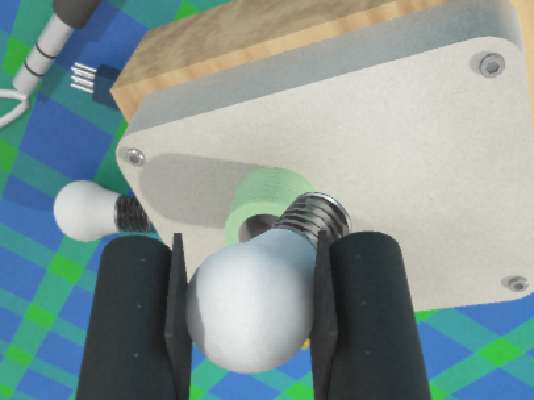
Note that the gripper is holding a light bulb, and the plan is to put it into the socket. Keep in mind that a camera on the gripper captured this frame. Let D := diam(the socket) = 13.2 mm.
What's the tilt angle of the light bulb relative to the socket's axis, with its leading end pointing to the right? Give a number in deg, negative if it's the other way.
20
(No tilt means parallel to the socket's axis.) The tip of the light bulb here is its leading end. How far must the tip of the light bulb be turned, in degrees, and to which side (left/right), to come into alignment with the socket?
20 degrees, left
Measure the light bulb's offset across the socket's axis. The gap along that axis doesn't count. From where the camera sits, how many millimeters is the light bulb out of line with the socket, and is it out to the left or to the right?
9.3 mm, to the right
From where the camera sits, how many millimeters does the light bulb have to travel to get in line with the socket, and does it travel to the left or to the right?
9.3 mm, to the left
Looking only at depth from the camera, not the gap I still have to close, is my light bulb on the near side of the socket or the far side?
It's on the near side.
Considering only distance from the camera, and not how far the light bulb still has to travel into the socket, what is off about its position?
It is too close to the camera
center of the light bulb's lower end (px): (322, 220)
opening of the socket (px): (268, 238)
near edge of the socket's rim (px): (272, 214)
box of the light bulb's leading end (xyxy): [292, 191, 352, 248]
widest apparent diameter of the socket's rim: 61 px
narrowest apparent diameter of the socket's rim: 46 px
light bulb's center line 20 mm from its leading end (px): (264, 289)
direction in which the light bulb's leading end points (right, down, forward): [0.53, -0.64, 0.56]
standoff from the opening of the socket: 16.5 mm
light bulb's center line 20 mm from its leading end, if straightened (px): (306, 303)
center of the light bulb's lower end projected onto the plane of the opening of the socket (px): (332, 164)
